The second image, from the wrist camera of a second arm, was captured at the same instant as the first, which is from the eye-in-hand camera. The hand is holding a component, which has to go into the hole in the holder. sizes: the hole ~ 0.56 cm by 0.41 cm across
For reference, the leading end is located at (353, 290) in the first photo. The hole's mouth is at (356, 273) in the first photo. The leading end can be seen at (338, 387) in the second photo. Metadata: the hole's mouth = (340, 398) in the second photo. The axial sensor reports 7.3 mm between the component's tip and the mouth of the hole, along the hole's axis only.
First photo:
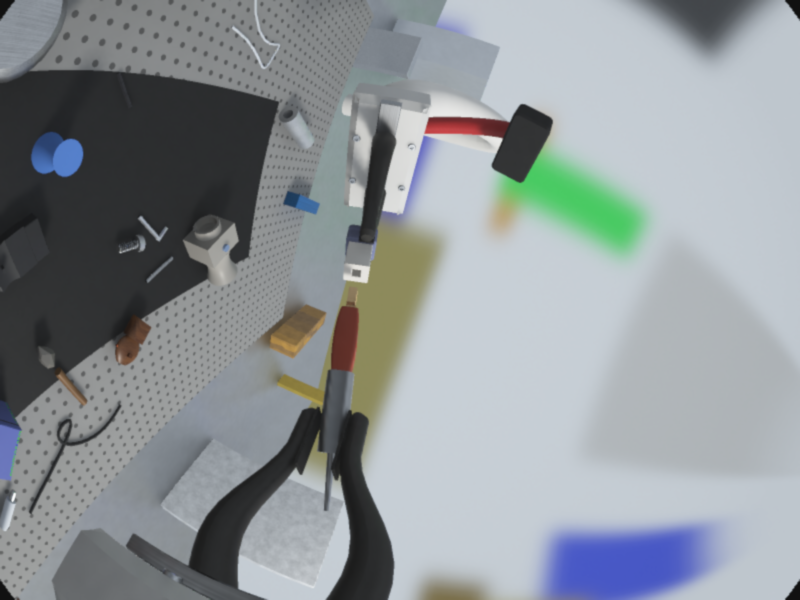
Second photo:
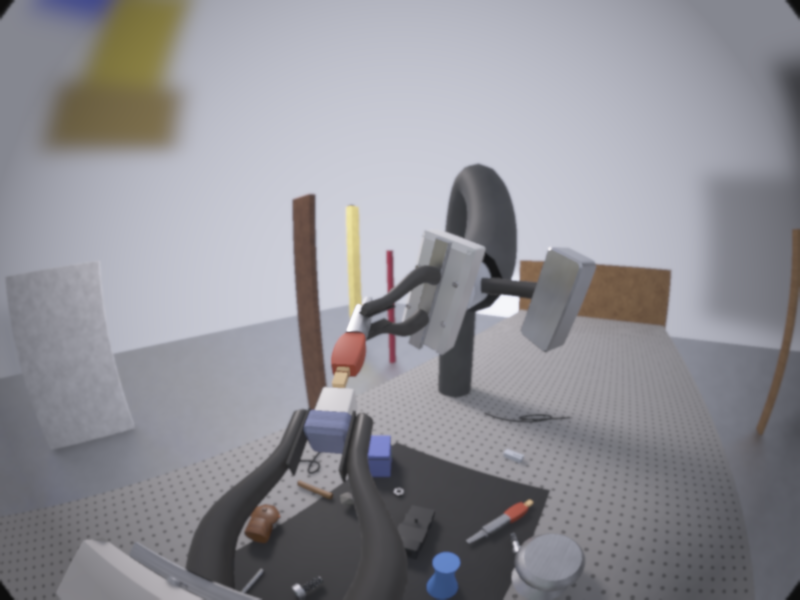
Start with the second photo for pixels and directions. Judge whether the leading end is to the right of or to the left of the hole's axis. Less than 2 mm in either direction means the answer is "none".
left
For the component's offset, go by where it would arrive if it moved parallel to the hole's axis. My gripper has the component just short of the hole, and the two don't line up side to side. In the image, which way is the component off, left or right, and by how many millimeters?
Left, 2.5 mm
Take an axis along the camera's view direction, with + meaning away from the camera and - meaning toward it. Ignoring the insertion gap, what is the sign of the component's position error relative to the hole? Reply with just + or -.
+
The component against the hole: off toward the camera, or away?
away
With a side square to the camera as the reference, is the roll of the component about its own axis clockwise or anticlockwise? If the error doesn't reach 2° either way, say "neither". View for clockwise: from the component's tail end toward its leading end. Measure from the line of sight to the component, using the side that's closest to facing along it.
clockwise
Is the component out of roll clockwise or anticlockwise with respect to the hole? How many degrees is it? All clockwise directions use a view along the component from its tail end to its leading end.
2° anticlockwise
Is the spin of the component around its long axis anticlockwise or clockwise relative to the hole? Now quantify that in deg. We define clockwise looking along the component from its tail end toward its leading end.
2° anticlockwise
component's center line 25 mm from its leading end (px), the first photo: (345, 341)
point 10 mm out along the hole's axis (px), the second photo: (345, 383)
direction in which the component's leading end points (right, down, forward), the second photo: [-0.06, 0.42, -0.91]
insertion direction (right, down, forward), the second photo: [-0.06, 0.42, -0.91]
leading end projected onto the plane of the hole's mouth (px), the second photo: (334, 398)
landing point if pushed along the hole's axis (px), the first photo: (355, 276)
